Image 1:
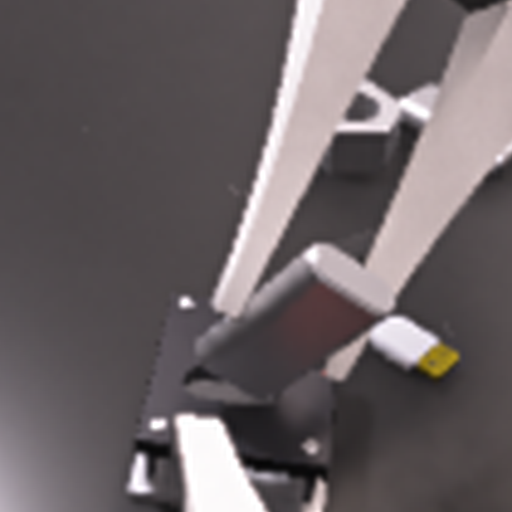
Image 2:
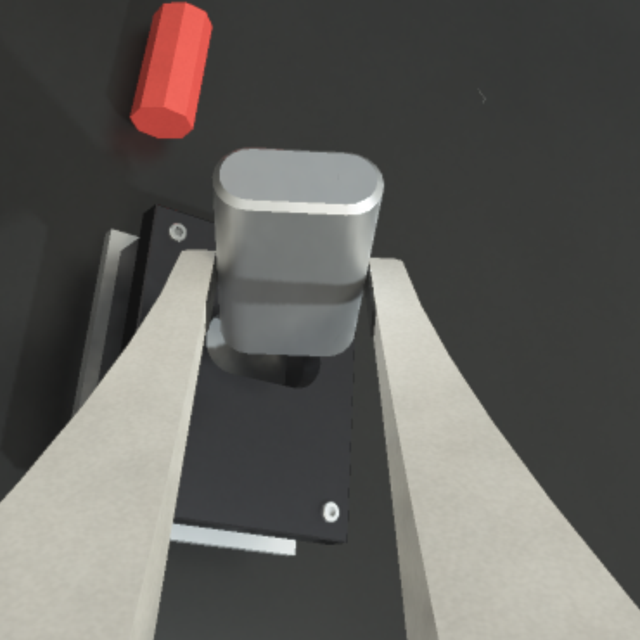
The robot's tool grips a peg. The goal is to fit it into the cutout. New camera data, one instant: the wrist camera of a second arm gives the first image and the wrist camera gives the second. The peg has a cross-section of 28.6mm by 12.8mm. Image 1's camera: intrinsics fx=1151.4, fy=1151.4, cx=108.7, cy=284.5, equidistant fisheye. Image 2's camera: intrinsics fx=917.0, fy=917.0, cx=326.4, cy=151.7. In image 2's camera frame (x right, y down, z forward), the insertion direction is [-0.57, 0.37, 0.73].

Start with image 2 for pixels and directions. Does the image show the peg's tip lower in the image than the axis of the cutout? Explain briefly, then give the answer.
Tip at (287, 329), cutout at (265, 349)
Gap along the axis ≈ 8.9 mm
Pushed straight in, it lands at (265, 338)
Its miss has a component of 10.0 px up in the image
Scale that way ≈ 4.62 px/mm
Offset = 10.0 / 4.62 = 2.2 mm
=> no
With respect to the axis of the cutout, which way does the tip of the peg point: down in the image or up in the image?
down
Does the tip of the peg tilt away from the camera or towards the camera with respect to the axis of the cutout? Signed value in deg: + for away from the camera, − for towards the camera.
24
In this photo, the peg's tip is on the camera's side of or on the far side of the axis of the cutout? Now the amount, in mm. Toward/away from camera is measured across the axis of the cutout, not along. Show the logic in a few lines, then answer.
Image 2: tip at (287, 329), cutout at (265, 349)
Image 1: tip at (234, 369), cutout at (232, 385)
Let g be the gap along the axis, d the offset away from image 2's camera, and s the offset downward in image 2
s ≈ -2.2 mm
In image 2 it looks 5.9 mm out along the axis: 0.56 g + 0.83 d + 0.01 s = 5.9
In image 1 it looks 4.4 mm out along the axis: 0.69 g - 0.35 d + 0.63 s = 4.4
Solving: g = 8.9 mm, d = 1.1 mm
=> 1.1 mm to the far side
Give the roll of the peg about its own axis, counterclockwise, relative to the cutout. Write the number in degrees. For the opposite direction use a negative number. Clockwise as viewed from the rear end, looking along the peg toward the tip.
-1
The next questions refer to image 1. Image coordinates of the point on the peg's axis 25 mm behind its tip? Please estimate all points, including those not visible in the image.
(286, 331)
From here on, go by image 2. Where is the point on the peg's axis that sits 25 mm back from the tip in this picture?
(292, 270)
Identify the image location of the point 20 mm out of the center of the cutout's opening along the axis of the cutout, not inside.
(317, 328)
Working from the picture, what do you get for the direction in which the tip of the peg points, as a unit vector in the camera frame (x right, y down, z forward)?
[-0.07, 0.61, 0.79]
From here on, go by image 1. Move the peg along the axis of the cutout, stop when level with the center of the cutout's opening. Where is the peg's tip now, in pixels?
(232, 391)
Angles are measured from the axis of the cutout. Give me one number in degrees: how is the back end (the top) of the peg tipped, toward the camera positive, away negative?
+12°
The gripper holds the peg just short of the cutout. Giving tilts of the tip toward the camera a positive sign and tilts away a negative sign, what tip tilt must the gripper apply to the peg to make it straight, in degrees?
+12°
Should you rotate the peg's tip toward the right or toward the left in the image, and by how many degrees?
Toward the right, 31°
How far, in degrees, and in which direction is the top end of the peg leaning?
31° to the right
